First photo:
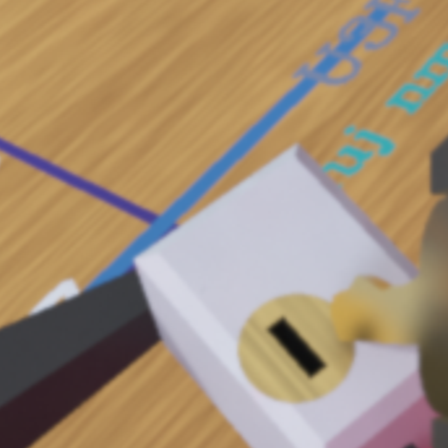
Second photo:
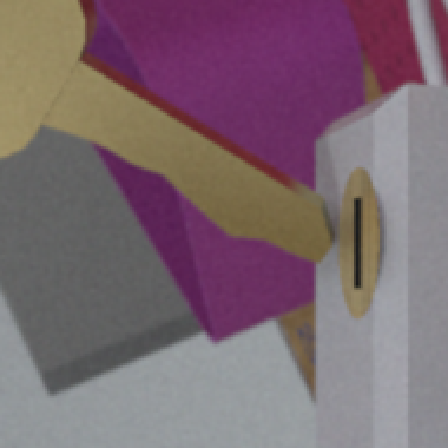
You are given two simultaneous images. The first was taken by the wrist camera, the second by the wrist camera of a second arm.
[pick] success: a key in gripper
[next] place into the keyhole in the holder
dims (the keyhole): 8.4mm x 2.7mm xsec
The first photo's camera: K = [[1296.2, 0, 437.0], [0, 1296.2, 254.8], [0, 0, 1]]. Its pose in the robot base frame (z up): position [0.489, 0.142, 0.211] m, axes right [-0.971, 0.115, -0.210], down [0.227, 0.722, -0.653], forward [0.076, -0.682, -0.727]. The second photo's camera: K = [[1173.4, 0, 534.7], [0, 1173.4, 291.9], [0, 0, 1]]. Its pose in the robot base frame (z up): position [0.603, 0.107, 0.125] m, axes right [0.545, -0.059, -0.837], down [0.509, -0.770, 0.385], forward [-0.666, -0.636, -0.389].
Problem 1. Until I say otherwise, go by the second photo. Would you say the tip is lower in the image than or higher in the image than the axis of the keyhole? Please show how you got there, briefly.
Tip at (327, 249), keyhole at (358, 243)
Gap along the axis ≈ 1.1 mm
Pushed straight in, it lands at (338, 249)
Its miss has a component of 6.7 px toward the bottom of the picture
Scale that way ≈ 10.54 px/mm
Offset = 6.7 / 10.54 = 0.6 mm
Answer: Lower
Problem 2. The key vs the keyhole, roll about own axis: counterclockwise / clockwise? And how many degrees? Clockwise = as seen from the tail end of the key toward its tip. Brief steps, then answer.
Across its tip, its midline runs from (320, 257) to (334, 240)
Matched to the keyhole, that would run from (321, 259) to (333, 238)
So it's rolled about 37° clockwise
Answer: 37 degrees clockwise
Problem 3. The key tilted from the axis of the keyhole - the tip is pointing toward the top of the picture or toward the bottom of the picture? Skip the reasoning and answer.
Down
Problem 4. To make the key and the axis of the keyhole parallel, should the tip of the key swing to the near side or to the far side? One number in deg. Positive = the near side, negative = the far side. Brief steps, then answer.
If it were straight, the key would be seen about 76° from end-on
It's seen about 80° from end-on
Its tail end leans 80 - 76 = 4° to the far side, so its tip points to the near side
Answer: -4
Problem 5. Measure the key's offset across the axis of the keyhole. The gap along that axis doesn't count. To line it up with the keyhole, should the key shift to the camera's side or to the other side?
the camera's side
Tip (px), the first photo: (340, 306)
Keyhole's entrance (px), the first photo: (296, 347)
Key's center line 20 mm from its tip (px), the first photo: (404, 306)
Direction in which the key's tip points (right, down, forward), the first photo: [-0.41, 0.04, 0.91]
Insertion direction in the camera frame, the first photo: [-0.06, 0.43, 0.90]
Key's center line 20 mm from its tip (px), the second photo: (140, 137)
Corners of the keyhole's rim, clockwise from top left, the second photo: (354, 198), (362, 196), (362, 288), (354, 288)
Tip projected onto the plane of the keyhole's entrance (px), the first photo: (340, 309)
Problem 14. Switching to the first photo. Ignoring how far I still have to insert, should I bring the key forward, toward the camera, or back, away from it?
I should bring it forward.
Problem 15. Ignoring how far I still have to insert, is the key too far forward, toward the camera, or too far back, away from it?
It's too far back.
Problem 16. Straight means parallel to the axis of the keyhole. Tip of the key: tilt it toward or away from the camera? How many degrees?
Toward, 24°
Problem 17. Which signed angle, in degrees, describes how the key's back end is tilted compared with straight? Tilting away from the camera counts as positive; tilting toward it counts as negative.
-24°
